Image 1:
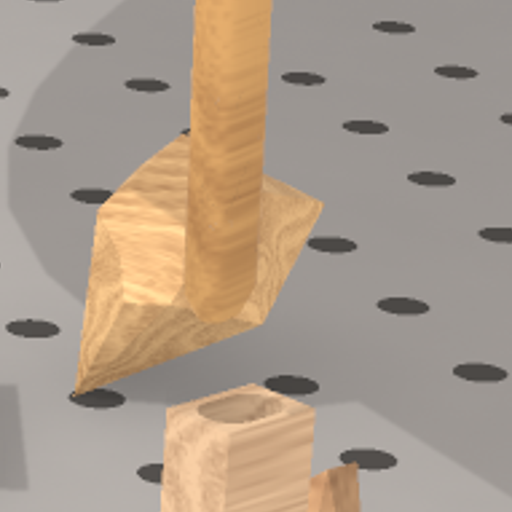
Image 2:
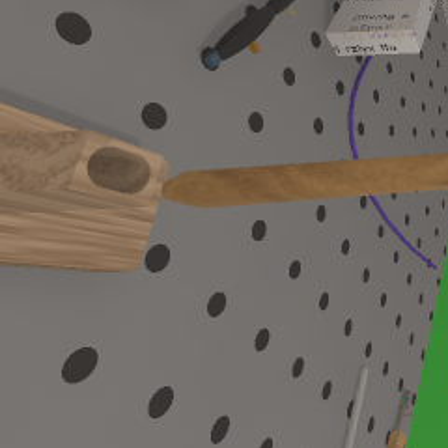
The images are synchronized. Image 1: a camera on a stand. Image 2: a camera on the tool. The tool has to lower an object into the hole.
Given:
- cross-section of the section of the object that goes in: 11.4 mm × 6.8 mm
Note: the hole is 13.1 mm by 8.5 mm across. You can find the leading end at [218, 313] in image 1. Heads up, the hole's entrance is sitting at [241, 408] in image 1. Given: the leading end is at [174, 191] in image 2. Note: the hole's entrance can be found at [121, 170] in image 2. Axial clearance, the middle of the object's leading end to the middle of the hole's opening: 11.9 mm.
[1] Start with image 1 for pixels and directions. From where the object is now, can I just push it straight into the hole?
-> No. Tilt the object's tail end 5.7° to the far side, pivoting on its leading end. Turn it 3.6° clockwise, as seen from its tail end. Move the object 3.9 mm right and 3.2 mm to the near side. Then push it straight in.
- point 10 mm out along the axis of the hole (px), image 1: [246, 337]
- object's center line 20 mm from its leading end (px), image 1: [225, 174]
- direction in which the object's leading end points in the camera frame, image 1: [-0.03, 0.88, 0.48]
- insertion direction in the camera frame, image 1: [-0.06, 0.92, 0.39]
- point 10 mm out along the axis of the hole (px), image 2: [170, 168]
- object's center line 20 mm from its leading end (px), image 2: [281, 183]
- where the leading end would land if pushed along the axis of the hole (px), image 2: [114, 194]
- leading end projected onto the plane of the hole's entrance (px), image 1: [213, 397]
